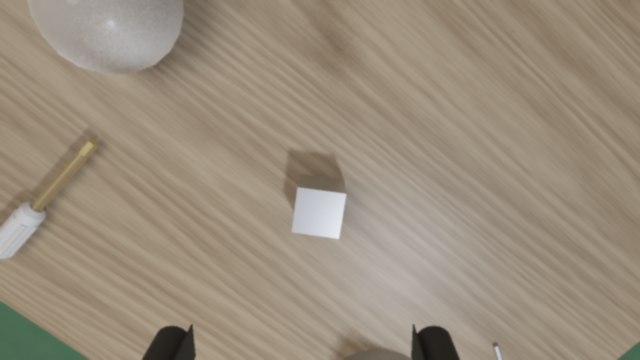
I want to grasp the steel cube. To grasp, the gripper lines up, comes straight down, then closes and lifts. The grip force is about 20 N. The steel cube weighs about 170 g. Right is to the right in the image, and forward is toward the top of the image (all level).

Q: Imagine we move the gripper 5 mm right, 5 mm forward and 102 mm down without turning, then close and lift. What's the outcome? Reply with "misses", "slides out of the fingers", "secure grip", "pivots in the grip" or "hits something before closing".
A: misses

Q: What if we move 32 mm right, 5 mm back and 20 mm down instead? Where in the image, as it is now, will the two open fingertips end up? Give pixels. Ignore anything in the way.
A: (290, 321) and (485, 321)

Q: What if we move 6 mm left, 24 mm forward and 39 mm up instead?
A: (121, 352) and (418, 352)
